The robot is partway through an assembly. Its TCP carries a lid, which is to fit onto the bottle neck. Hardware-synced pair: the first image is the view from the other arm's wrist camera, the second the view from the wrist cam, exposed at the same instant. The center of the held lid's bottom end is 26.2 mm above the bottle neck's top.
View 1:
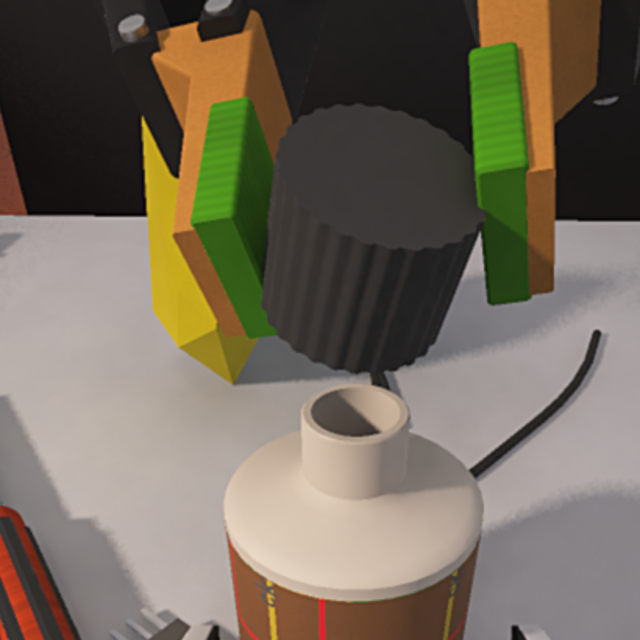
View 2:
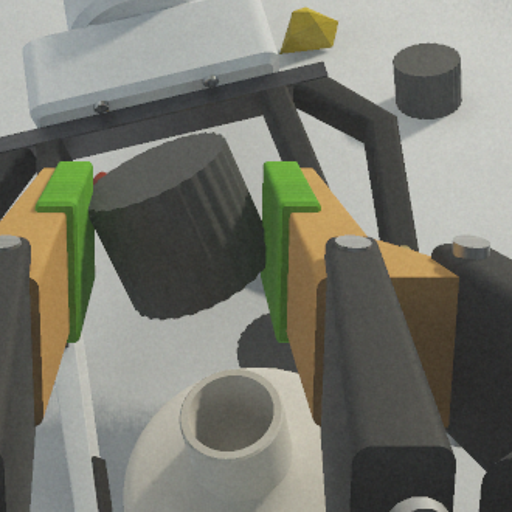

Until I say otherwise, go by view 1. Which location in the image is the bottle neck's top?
(355, 411)
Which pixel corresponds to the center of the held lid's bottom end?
(351, 303)
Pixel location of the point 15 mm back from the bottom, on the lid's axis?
(373, 220)
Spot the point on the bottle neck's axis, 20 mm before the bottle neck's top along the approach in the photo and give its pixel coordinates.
(357, 309)
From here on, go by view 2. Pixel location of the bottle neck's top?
(230, 411)
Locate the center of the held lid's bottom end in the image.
(202, 272)
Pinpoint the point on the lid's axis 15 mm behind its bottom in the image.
(169, 203)
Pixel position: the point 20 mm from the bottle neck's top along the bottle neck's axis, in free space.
(211, 341)
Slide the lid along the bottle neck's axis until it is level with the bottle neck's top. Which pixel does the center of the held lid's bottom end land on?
(226, 364)
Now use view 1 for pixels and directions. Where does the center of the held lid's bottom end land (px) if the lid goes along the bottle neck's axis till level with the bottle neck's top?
(349, 445)
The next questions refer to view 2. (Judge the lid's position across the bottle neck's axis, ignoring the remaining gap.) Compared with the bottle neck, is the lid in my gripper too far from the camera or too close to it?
It's too far from the camera.
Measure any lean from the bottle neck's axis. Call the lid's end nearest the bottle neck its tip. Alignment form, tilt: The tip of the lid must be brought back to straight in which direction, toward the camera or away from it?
The tip must be brought back 19° away from the camera.
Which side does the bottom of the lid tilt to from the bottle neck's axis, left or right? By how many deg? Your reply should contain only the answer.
9 degrees right
